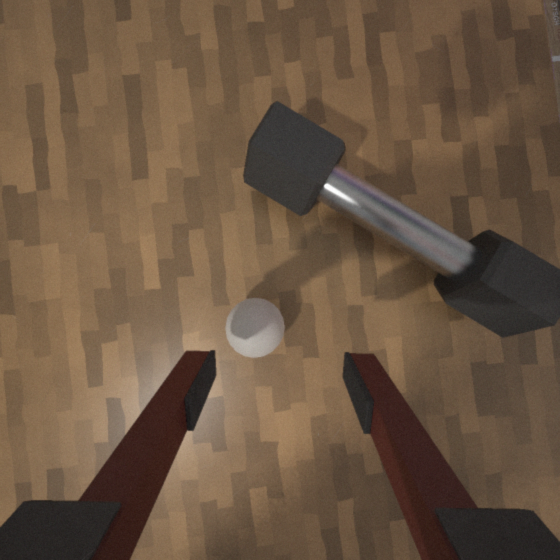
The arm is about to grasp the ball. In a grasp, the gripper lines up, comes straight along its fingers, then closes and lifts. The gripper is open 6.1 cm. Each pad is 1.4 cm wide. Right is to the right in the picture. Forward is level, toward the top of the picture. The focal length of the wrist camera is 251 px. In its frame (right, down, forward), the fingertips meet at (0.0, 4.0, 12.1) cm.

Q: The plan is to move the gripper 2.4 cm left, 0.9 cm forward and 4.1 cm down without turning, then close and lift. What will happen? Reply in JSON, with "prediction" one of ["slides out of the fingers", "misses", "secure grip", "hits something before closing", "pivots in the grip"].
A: {"prediction": "secure grip"}

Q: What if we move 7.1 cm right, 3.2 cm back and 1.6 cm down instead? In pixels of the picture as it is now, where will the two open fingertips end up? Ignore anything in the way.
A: (355, 412) and (468, 414)

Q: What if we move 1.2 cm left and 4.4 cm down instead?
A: (215, 341) and (308, 343)
